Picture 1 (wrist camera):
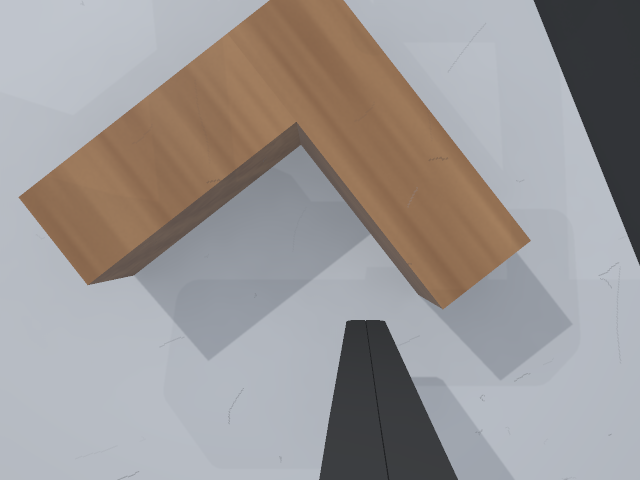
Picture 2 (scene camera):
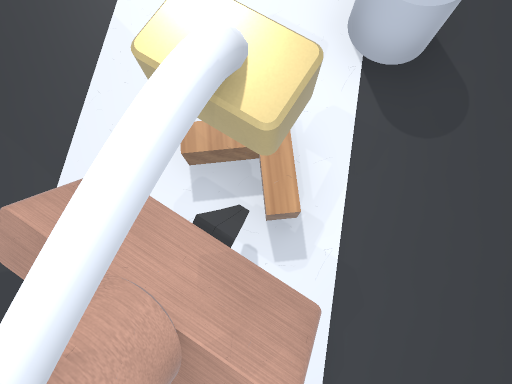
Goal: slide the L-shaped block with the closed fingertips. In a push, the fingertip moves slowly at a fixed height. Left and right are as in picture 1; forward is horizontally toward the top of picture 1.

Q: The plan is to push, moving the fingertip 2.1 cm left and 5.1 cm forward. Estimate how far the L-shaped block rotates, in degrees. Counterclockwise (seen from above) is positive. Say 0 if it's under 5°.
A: 0
